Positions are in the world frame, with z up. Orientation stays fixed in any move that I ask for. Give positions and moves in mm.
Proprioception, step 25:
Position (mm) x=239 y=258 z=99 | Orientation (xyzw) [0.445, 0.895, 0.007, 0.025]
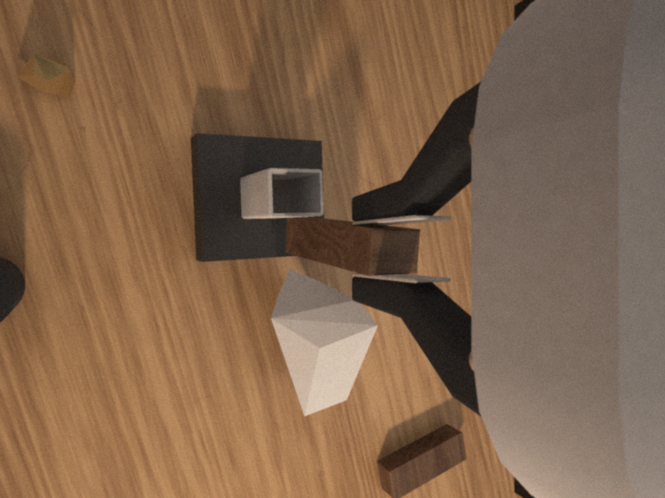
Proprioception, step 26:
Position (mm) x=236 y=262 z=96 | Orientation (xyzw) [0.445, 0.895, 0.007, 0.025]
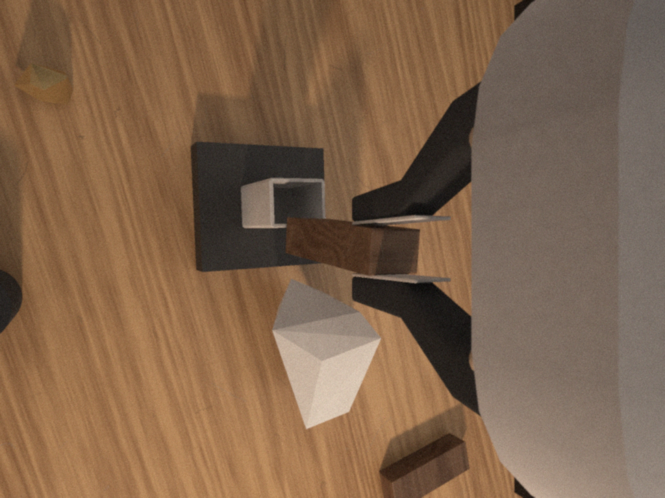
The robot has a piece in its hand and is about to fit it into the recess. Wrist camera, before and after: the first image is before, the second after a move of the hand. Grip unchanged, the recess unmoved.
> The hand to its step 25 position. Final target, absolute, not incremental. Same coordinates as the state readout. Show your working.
Now at x=236 y=262 z=96
Move by x=3 y=-4 z=3
x: 236 + 3 = 239
y: 262 - 4 = 258
z: 96 + 3 = 99
=> x=239 y=258 z=99

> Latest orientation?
[0.445, 0.895, 0.007, 0.025]

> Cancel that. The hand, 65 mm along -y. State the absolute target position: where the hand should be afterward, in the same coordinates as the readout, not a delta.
x=236 y=197 z=96
